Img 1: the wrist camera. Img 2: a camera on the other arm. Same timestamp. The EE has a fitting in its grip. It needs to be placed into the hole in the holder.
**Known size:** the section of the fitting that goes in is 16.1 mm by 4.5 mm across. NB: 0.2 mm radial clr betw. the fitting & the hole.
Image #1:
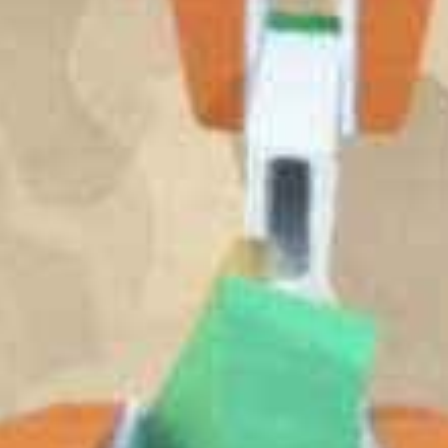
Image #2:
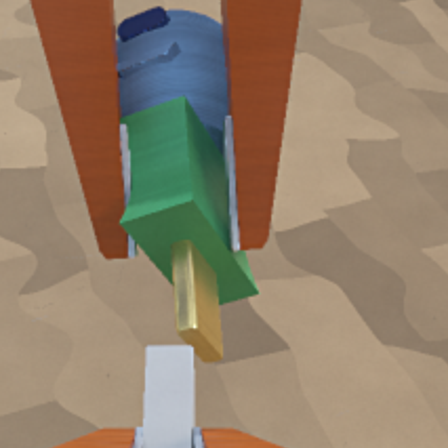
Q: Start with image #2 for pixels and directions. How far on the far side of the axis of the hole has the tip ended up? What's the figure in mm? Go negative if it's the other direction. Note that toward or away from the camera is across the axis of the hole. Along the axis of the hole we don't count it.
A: 4
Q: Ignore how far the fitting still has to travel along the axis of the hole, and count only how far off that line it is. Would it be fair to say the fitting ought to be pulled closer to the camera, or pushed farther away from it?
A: pulled
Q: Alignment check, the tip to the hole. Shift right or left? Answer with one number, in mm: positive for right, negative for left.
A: -6
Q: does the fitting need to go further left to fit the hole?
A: yes
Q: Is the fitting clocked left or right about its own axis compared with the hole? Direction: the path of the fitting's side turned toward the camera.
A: Left
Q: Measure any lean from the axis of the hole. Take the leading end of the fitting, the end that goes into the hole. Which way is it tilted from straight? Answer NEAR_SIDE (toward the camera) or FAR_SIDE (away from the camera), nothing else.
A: NEAR_SIDE
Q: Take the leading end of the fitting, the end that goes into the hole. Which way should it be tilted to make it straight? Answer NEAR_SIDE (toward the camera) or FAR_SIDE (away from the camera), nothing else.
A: FAR_SIDE
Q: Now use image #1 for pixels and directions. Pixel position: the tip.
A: (229, 288)
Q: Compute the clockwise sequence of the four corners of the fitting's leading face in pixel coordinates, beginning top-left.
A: (238, 231), (276, 243), (221, 342), (184, 330)
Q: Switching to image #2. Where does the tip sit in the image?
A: (200, 346)
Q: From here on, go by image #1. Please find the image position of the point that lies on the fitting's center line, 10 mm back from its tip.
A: (227, 354)
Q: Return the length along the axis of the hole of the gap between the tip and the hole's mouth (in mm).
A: 7
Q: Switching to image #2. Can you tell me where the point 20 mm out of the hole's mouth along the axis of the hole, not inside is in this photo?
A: (174, 278)
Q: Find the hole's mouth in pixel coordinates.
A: (171, 368)
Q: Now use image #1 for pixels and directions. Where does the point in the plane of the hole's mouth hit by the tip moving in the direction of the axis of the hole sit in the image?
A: (235, 248)
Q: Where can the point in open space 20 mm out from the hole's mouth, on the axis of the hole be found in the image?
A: (271, 346)
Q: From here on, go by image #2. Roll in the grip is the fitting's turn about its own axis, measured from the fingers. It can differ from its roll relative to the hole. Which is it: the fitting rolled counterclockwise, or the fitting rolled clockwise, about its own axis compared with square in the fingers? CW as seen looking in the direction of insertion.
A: Clockwise
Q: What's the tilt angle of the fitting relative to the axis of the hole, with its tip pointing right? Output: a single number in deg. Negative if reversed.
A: 5
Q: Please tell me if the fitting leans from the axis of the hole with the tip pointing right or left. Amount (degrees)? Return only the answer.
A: 5° right
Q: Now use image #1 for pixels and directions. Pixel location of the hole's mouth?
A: (286, 222)
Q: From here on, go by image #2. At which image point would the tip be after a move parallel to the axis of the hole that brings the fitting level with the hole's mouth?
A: (200, 376)
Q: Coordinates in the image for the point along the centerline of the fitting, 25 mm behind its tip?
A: (192, 242)
